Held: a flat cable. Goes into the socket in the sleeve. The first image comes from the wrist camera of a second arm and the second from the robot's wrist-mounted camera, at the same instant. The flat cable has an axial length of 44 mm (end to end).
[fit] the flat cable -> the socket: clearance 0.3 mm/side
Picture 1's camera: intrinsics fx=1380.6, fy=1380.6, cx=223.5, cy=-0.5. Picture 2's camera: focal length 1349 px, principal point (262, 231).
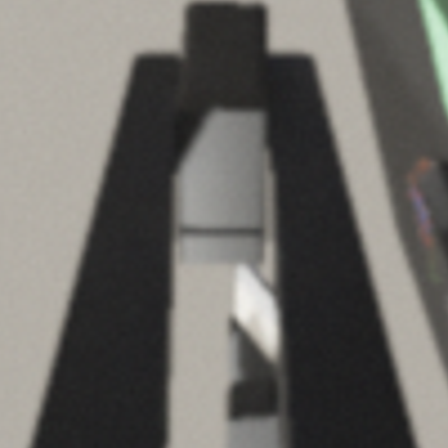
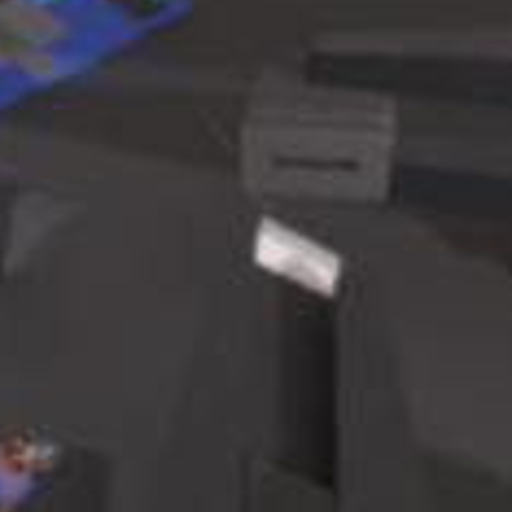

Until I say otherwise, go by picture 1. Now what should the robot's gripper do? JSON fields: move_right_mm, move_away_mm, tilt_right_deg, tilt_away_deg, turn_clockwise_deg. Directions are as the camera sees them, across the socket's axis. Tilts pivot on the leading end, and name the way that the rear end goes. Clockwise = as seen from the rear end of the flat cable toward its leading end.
{"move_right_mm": -4.6, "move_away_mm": -0.3, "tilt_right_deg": 0, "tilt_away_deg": 4, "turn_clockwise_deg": -29}

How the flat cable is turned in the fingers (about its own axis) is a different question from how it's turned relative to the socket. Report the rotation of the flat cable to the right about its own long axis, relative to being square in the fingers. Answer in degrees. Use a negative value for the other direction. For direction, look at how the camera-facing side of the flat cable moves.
29

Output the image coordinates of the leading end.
(261, 280)

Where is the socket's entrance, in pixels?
(224, 208)

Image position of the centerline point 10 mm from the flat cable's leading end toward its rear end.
(260, 339)

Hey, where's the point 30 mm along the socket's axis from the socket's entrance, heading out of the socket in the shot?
(224, 376)

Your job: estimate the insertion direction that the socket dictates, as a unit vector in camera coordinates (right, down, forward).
[0.00, -0.82, -0.57]

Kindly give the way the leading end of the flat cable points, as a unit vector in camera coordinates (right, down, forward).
[0.00, -0.86, -0.51]

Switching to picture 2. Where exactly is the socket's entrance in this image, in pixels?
(311, 165)

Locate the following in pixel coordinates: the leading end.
(299, 241)

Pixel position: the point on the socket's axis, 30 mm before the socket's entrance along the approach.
(286, 281)

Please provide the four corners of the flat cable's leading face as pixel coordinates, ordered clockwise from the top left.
(262, 218), (338, 258), (334, 264), (258, 224)

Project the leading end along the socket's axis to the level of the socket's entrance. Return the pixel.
(308, 196)

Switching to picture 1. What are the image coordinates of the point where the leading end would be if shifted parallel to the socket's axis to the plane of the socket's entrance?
(262, 206)
